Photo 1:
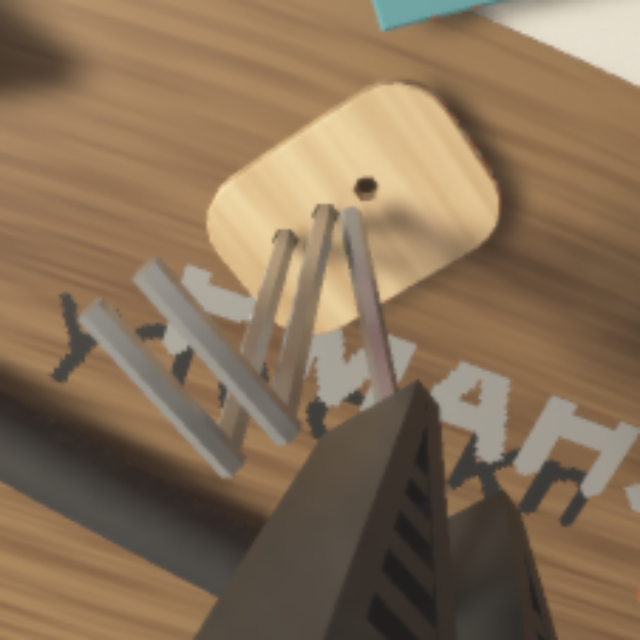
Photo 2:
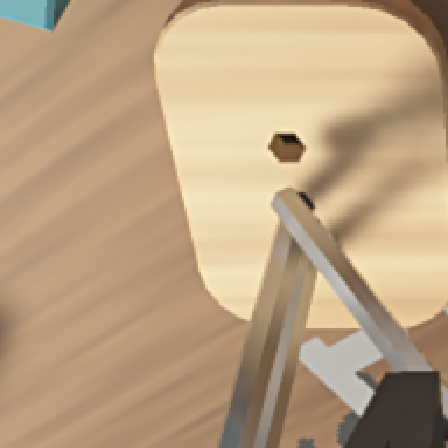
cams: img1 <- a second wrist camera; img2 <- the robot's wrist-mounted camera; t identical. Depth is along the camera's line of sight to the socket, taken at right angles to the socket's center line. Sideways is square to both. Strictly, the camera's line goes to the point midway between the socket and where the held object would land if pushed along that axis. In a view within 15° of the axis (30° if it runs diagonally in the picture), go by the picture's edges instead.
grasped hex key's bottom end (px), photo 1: (350,212)
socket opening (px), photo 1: (366,189)
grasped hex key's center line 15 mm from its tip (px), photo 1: (367,300)
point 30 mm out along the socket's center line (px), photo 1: (354,274)
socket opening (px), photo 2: (287,147)
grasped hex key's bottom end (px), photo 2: (283,198)
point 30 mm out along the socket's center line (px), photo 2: (235,330)
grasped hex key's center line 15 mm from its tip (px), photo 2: (351,287)
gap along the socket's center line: 5 mm
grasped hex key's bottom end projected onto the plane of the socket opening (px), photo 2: (291,169)
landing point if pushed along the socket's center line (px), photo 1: (352,199)
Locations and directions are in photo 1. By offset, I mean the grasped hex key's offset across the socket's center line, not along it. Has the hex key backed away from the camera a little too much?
Yes
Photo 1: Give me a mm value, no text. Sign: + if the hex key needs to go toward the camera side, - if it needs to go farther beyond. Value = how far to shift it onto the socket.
2
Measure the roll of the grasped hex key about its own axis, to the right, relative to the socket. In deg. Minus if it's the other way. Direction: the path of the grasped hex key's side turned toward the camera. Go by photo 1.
0
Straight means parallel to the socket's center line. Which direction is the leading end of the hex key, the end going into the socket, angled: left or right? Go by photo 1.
left
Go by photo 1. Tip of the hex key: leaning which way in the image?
Left
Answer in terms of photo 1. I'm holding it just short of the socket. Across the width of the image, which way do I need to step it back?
To the right.
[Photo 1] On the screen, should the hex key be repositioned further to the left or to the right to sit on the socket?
It should be repositioned further to the right.
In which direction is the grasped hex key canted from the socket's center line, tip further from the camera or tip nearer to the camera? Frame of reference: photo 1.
nearer
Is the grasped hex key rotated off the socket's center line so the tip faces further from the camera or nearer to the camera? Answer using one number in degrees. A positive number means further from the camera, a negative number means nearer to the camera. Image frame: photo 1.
-31
